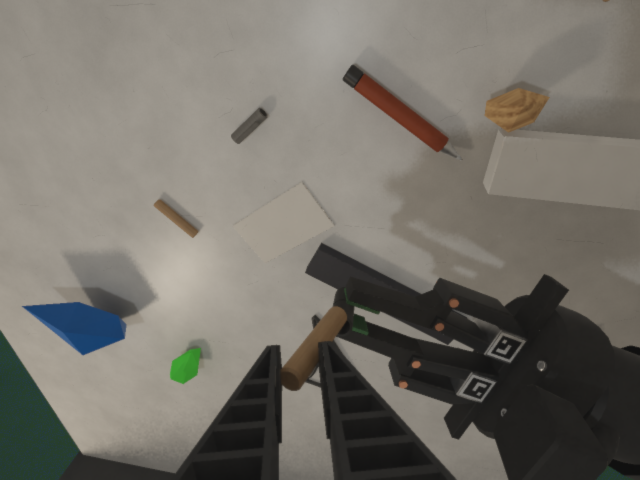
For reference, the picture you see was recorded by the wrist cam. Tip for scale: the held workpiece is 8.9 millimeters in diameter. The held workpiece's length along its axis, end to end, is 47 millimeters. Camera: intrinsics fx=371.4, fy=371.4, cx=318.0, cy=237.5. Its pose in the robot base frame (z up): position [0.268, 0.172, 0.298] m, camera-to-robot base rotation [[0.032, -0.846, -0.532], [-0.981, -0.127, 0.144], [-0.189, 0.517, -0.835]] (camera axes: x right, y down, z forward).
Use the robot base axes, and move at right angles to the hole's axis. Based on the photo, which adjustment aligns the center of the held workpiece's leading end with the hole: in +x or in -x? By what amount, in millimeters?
12.1 mm -x
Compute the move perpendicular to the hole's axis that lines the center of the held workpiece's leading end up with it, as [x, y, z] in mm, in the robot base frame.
[-12.1, -1.4, 3.1]
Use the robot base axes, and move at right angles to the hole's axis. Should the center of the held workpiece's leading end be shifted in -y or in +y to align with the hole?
-y
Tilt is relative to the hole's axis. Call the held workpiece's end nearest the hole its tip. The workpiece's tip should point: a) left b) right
a
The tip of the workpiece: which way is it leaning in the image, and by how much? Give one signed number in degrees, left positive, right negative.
-14.6°
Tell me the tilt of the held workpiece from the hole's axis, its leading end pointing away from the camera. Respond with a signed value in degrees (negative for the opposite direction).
-2.2
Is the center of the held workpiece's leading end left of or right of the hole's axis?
left
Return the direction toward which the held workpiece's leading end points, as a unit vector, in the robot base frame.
[-0.22, -0.22, -0.95]
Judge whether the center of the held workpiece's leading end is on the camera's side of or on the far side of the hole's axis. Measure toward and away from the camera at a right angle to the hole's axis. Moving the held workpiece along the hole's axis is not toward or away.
camera's side
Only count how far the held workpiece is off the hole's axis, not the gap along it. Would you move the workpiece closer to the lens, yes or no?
No
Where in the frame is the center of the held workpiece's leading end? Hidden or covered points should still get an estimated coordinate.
[337, 314]
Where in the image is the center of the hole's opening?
[340, 326]
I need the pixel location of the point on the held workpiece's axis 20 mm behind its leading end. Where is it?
[320, 338]
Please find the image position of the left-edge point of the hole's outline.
[331, 324]
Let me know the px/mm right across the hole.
2.1
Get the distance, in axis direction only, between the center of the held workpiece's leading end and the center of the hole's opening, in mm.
12.0
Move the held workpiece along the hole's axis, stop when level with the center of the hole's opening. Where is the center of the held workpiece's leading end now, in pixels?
[340, 302]
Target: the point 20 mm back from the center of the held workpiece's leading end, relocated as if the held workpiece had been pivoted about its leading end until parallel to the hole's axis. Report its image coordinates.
[333, 339]
